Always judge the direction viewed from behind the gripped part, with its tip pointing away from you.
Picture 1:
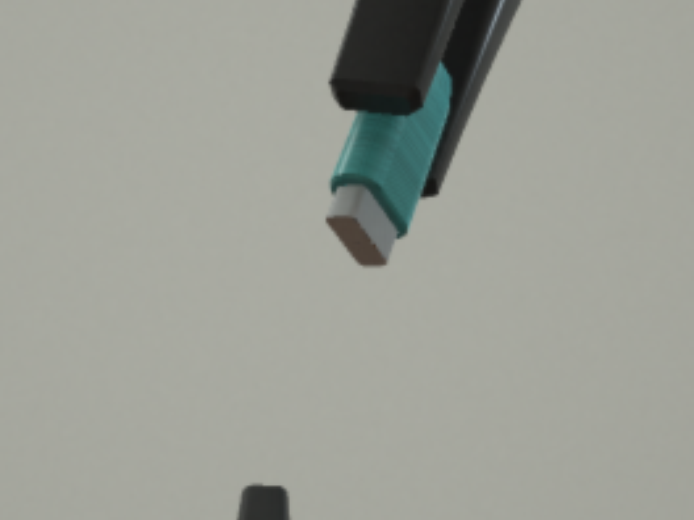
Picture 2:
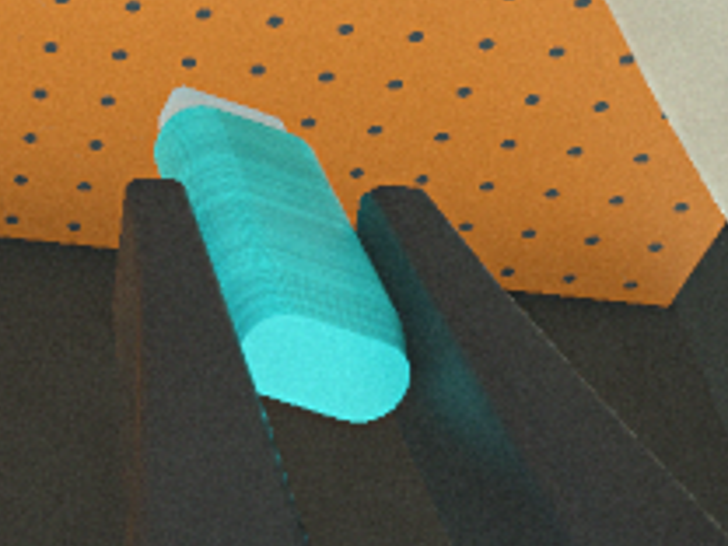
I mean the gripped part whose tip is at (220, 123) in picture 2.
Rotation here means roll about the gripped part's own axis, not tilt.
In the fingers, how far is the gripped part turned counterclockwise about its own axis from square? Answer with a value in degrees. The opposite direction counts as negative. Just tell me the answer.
-18.1
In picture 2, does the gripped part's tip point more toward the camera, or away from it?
Away
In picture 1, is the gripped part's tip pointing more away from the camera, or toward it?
Toward
